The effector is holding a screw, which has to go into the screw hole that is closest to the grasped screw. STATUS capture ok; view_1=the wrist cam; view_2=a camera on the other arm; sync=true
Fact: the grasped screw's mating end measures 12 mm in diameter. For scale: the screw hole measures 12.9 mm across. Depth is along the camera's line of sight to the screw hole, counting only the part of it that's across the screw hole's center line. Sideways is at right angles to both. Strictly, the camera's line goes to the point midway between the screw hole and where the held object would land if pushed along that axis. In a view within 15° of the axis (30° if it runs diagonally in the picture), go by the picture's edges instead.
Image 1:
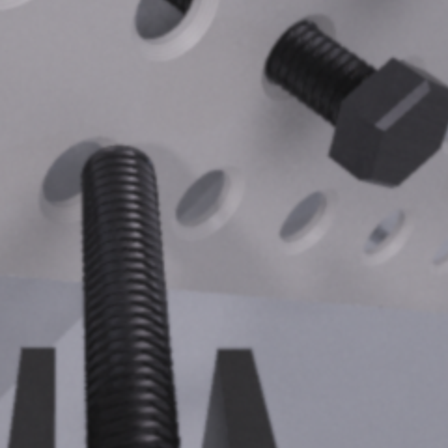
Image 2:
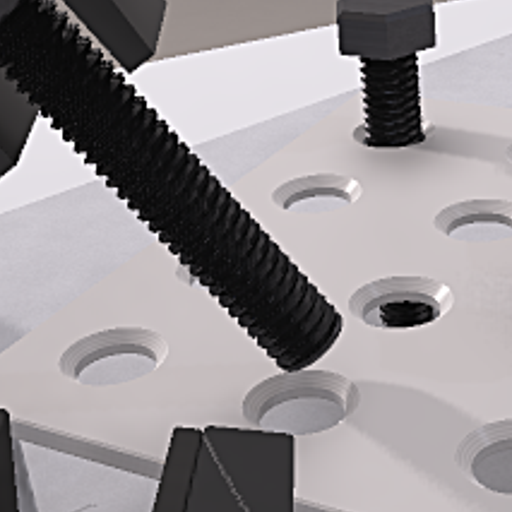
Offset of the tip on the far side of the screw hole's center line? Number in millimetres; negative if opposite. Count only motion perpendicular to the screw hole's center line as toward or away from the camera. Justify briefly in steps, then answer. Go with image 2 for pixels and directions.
Image 2: tip at (312, 343), screw hole at (300, 401)
Image 1: tip at (118, 172), screw hole at (82, 181)
Let g be the gap along the axis, d the offset away from image 2's camera, and s the offset to the right in image 2
s ≈ 2.7 mm
In image 2 it looks 8.0 mm out along the axis: 0.84 g + 0.55 d = 8.0
In image 1 it looks 3.1 mm out along the axis: 0.77 g - 0.54 d + 0.34 s = 3.1
Solving: g = 6.3 mm, d = 4.9 mm
=> 4.9
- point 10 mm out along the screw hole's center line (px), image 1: (117, 215)
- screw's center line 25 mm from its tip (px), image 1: (124, 284)
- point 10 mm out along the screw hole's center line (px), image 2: (293, 341)
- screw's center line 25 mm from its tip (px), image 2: (198, 220)
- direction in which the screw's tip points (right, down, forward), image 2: [0.61, 0.68, 0.41]
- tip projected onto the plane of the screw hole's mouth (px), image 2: (316, 380)
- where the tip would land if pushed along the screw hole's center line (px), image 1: (95, 151)
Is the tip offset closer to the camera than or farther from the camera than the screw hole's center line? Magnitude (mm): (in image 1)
2.7 mm closer
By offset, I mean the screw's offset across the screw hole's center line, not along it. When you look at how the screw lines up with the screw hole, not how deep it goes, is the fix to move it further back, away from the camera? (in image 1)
Yes
